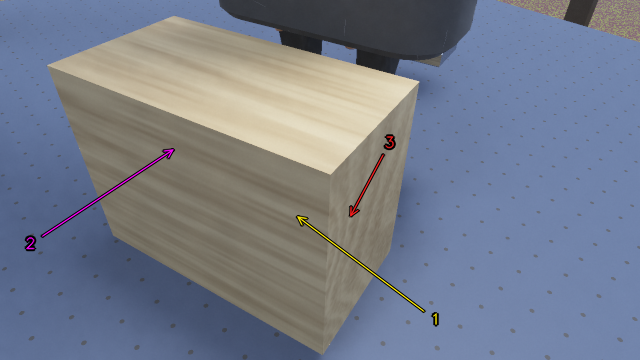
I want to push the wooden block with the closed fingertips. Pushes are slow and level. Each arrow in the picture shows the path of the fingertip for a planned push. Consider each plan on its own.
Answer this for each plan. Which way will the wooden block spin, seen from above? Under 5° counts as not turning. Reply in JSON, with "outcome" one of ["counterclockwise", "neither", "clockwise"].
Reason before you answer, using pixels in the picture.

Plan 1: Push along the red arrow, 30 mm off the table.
Center of mass: [241, 170]
Path: [383, 154] to [350, 215]
Looking along the push, its line passes 43 mm left of the center of mass.
Pushing on the left turns it clockwise.
Answer: {"outcome": "clockwise"}

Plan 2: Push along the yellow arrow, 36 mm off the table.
Center of mass: [241, 170]
Path: [423, 311] to [298, 216]
Looking along the push, its line passes 2 mm right of the center of mass.
That leaves almost no lever to turn it.
Answer: {"outcome": "neither"}
